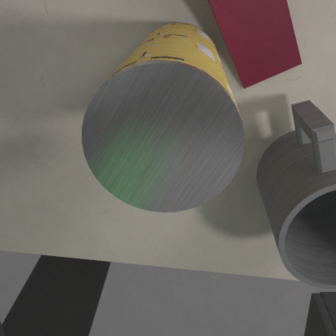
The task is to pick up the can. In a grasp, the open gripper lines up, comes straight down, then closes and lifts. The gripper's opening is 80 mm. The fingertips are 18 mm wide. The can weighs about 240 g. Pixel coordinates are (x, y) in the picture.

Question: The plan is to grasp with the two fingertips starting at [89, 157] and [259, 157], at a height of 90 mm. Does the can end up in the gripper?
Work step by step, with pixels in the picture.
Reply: Way in: clear.
The fingers overlap it by 44 mm from their tips.
They meet a corner or a slope.
That's too steep for friction to hold.
Answer: No
